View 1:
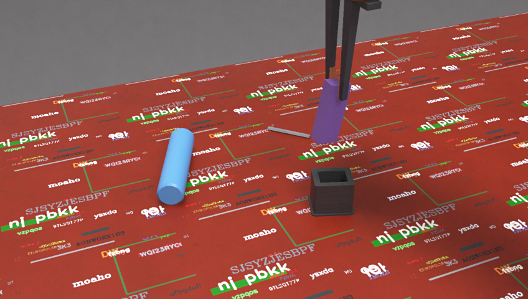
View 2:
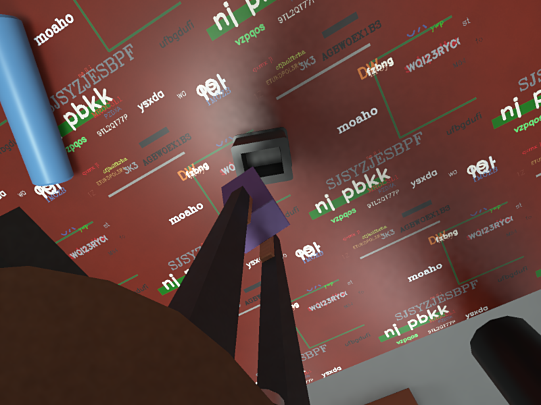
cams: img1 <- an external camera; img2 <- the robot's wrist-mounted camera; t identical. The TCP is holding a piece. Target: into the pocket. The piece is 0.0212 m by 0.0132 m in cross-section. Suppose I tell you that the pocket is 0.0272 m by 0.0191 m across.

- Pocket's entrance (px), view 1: (332, 176)
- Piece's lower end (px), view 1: (323, 139)
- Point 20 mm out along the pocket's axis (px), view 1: (333, 159)
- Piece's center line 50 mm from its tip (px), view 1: (335, 92)
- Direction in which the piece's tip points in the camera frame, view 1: [-0.17, 0.85, 0.50]
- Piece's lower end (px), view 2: (243, 186)
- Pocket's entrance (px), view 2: (262, 163)
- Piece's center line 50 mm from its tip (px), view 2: (255, 217)
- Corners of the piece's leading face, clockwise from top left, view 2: (221, 187), (252, 166), (265, 185), (234, 205)
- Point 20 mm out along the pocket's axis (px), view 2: (262, 171)
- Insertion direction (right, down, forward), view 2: [-0.02, -0.36, 0.93]
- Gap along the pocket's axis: 42.9 mm
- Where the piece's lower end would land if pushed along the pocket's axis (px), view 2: (247, 166)
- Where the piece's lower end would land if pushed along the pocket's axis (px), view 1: (321, 177)
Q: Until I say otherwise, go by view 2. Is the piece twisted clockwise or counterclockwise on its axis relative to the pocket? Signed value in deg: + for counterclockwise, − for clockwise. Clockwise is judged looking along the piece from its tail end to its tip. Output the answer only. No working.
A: 21.6
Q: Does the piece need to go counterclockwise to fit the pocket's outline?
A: No
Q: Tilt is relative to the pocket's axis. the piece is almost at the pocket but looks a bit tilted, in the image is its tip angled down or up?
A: its tip is angled down.
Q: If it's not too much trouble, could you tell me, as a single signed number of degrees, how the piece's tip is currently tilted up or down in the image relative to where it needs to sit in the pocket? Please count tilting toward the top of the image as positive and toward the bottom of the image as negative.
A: -2.9°
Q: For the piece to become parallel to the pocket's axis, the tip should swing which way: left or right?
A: Right
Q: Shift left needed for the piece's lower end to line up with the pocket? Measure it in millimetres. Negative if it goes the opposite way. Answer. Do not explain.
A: -10.7
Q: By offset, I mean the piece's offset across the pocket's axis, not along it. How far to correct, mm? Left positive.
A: -10.7 mm
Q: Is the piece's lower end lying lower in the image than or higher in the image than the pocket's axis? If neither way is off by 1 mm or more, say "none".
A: Lower
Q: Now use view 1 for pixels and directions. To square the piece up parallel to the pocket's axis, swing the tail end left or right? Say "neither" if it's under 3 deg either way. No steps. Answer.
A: Left
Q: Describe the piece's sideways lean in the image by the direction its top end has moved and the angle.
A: Right, 9.3°
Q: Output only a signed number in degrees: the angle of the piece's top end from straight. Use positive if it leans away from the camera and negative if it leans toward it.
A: 3.1
